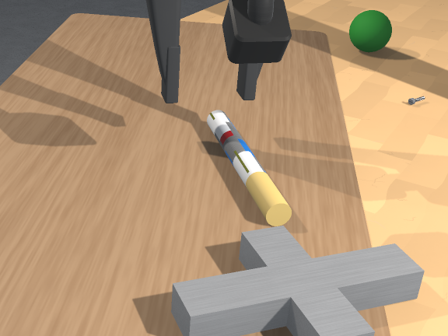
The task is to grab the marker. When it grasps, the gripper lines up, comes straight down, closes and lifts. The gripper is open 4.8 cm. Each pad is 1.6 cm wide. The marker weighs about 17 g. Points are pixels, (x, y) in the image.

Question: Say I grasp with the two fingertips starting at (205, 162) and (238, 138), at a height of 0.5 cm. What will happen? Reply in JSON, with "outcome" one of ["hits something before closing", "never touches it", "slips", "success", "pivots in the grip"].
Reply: {"outcome": "hits something before closing"}
